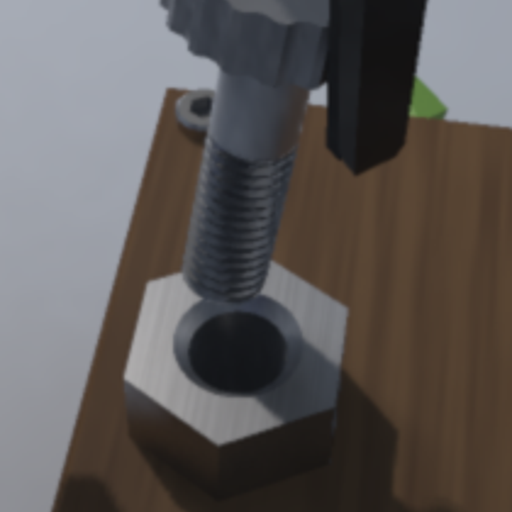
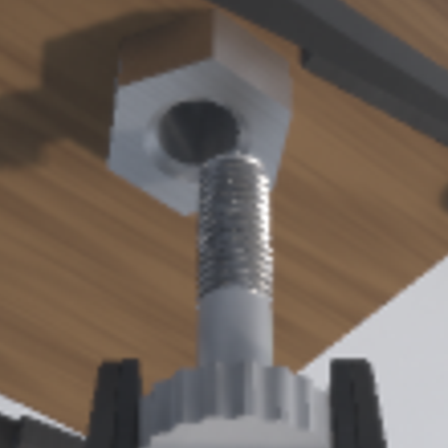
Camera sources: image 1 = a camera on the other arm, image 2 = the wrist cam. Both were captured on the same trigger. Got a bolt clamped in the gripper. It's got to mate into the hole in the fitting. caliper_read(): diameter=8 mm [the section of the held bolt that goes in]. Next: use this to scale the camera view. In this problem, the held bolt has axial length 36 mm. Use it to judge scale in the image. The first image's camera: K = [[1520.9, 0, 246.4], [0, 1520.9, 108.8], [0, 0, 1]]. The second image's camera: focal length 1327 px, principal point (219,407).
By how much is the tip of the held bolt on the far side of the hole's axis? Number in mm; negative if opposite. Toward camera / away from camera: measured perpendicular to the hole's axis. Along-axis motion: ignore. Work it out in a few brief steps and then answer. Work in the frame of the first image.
The first image: leading end at (223,276), hole at (238,342)
The second image: leading end at (232,175), hole at (197,141)
Let g be the gap along the axis, d the offset away from the first image's camera, and s the offset to the right in the first image
s ≈ -1.4 mm
In the first image it looks 6.0 mm out along the axis: 0.59 g + 0.81 d + 0.01 s = 6.0
In the second image it looks 3.9 mm across the axis (right is positive): 0.88 d - 0.48 s = 3.9
Solving: g = 5.2 mm, d = 3.7 mm
Answer: 3.7

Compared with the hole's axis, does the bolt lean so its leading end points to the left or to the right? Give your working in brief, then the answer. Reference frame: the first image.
Leading end at (223,276)
30 mm back along its center line: (278,16)
If it were straight, that would be at (223,35)
The difference has a component of 55.2 px to the right
At about 12.71 px/mm, that's 55.2 / 12.71 = 4.3 mm
Its back end leans asin(4.3 / 30) = 8° that way, so its leading end points to the left
Answer: Left

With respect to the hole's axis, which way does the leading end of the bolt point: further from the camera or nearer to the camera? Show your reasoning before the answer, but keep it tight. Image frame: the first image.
If it were straight, the bolt would be seen about 38° from end-on
It's seen about 44° from end-on
Its back end leans 44 - 38 = 6° further from the camera, so its leading end points nearer to the camera
Answer: Nearer
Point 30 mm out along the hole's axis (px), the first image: (241,116)
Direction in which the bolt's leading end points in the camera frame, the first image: [-0.16, 0.76, 0.63]
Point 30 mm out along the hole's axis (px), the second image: (193,333)
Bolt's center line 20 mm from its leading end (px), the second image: (234,325)
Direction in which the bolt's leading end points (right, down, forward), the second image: [0.00, -0.86, 0.51]
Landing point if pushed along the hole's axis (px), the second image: (232,146)
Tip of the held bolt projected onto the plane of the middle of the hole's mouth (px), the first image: (223,310)
